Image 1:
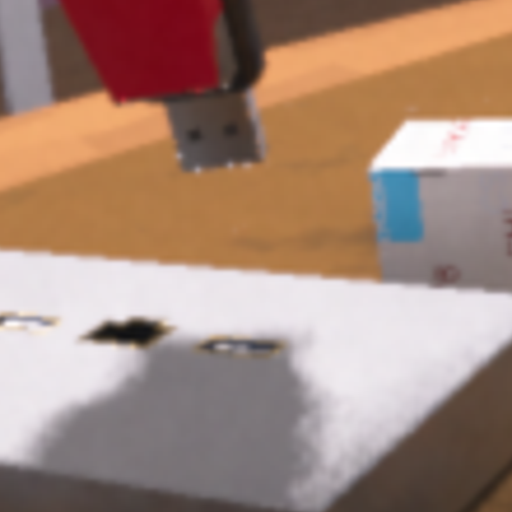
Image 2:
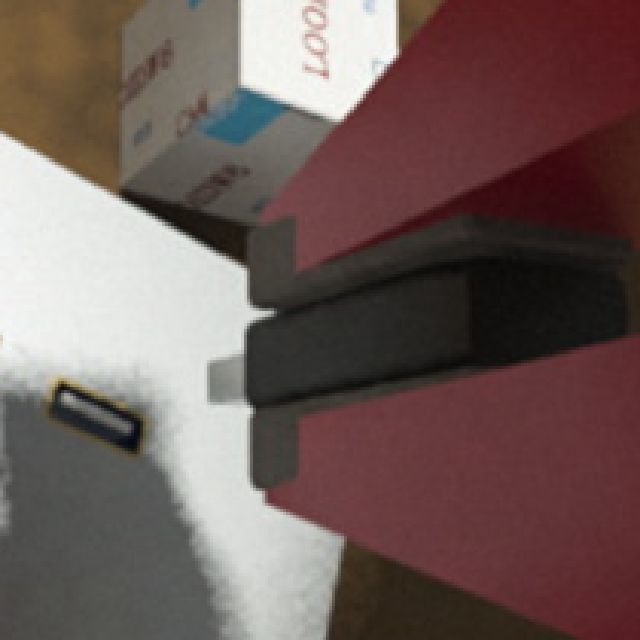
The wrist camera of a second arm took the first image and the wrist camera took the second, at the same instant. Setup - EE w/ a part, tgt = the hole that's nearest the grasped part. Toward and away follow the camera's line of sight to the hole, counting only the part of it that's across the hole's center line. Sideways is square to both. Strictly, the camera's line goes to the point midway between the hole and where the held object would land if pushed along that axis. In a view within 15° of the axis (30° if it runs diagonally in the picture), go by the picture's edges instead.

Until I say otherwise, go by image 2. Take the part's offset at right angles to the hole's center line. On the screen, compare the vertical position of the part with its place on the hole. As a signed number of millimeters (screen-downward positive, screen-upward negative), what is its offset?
+5 mm
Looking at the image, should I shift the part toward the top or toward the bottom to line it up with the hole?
Shift it toward the top of the image.
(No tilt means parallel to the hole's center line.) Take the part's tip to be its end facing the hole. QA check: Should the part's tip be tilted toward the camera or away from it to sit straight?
The tip should be tilted 8° toward the camera.
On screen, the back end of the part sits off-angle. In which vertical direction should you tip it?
Up
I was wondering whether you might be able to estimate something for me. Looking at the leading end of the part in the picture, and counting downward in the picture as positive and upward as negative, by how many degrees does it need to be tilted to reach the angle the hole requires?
+6°
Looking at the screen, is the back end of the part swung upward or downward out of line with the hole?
downward
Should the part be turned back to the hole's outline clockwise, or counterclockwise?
clockwise
